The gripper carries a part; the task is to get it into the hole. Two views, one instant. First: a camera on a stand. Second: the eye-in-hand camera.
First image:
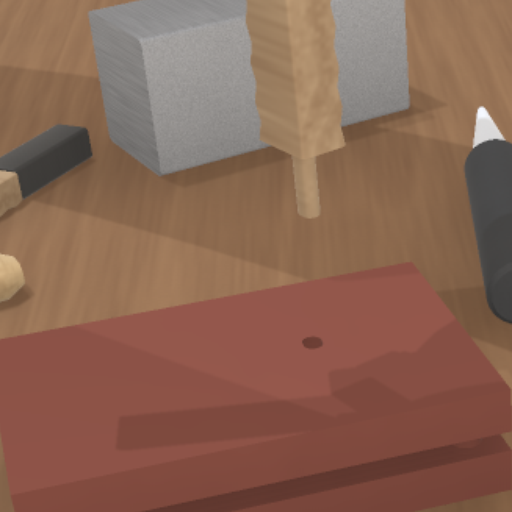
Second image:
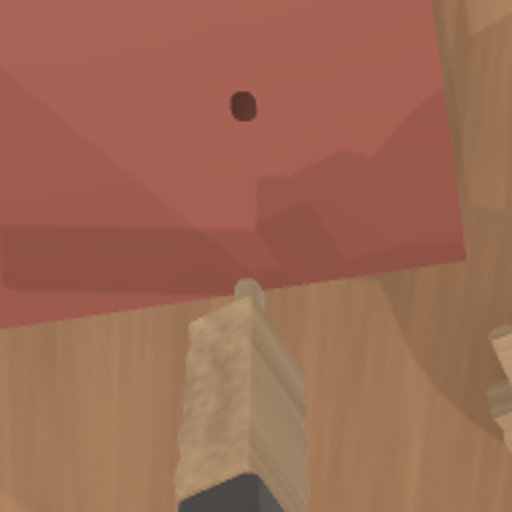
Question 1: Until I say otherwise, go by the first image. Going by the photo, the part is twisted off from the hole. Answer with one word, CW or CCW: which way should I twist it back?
CW
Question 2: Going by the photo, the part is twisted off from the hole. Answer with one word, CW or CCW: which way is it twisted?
CCW
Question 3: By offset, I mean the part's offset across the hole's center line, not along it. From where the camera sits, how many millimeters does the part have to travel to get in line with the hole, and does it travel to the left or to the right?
1 mm, to the left
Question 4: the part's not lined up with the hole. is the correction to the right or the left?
to the left
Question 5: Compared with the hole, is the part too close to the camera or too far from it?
Too close
